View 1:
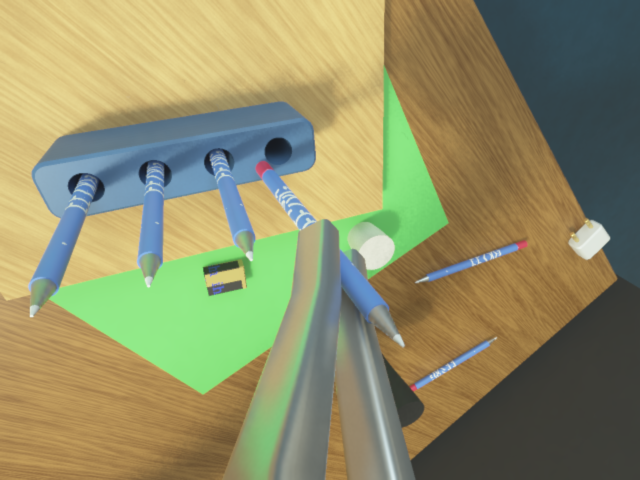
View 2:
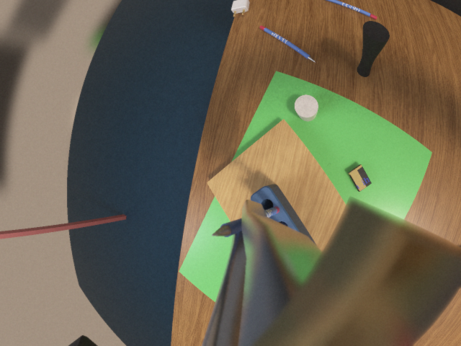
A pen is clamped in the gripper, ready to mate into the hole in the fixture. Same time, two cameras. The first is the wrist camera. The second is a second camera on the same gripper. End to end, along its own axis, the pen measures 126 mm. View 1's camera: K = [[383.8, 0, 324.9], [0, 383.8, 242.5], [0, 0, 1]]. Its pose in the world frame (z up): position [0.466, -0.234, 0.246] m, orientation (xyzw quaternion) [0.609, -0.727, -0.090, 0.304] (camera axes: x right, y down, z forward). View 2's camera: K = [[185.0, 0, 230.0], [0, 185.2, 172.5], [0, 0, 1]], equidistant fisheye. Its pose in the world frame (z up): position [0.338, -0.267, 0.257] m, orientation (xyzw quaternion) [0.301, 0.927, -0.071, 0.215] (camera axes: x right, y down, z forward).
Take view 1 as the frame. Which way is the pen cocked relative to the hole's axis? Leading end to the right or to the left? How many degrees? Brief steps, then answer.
Leading end at (262, 167)
50 mm back along its center line: (297, 212)
If it were straight, that would be at (287, 210)
The difference has a component of 10.3 px to the right
At about 2.46 px/mm, that's 10.3 / 2.46 = 4.2 mm
Its back end leans asin(4.2 / 50) = 5° that way, so its leading end points to the left
Answer: 5° left
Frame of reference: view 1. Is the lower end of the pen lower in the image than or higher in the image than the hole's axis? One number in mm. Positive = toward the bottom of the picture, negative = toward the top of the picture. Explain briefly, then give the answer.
Leading end at (262, 167), hole at (278, 151)
Gap along the axis ≈ 0.4 mm
Pushed straight in, it lands at (261, 167)
Its miss has a component of 13.6 px toward the bottom of the picture
Scale that way ≈ 1.93 px/mm
Offset = 13.6 / 1.93 = 7.0 mm
Answer: 7.0
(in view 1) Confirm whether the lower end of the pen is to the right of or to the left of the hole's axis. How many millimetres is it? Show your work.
Leading end at (262, 167), hole at (278, 151)
Gap along the axis ≈ 0.4 mm
Pushed straight in, it lands at (261, 167)
Its miss has a component of 17.7 px to the left
Scale that way ≈ 1.98 px/mm
Offset = 17.7 / 1.98 = 8.9 mm
Answer: 8.9 mm left
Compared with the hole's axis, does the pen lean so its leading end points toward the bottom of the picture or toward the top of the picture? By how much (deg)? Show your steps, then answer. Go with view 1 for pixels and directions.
Leading end at (262, 167)
50 mm back along its center line: (297, 212)
If it were straight, that would be at (287, 210)
The difference has a component of 3.2 px toward the bottom of the picture
At about 2.24 px/mm, that's 3.2 / 2.24 = 1.4 mm
Its back end leans asin(1.4 / 50) = 2° that way, so its leading end points toward the top of the picture
Answer: 2° up
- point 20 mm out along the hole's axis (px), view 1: (288, 165)
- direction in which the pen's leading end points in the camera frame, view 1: [-0.41, -0.51, 0.76]
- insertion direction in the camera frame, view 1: [-0.33, -0.50, 0.80]
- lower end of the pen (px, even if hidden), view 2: (276, 209)
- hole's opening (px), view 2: (267, 205)
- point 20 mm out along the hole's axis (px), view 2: (261, 208)
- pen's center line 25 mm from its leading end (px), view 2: (270, 212)
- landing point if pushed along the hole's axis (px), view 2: (276, 209)
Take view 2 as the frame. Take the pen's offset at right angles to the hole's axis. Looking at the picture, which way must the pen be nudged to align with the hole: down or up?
Up
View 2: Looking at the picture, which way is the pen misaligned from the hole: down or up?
Down
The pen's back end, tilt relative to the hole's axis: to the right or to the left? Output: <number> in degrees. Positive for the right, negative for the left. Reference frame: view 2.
-1
